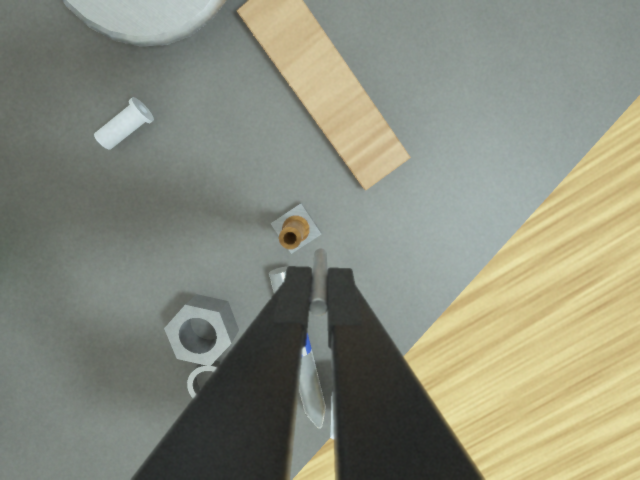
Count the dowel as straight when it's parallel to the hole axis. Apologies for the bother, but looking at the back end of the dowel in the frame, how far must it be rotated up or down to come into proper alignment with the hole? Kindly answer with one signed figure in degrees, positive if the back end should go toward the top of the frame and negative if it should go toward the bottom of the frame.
+4°
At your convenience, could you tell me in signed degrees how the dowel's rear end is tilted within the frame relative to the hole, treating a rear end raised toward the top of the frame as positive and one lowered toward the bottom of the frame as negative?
-4°
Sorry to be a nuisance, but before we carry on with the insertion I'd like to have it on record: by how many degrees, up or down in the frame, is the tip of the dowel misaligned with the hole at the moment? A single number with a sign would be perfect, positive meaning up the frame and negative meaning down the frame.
+4°
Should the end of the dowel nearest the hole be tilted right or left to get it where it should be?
right
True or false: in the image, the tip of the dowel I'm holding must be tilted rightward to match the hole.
True
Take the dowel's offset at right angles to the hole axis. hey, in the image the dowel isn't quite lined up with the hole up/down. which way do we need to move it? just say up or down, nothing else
up
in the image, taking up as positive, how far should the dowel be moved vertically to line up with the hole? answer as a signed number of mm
+4.7 mm
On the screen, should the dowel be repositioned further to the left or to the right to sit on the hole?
It should be repositioned further to the left.
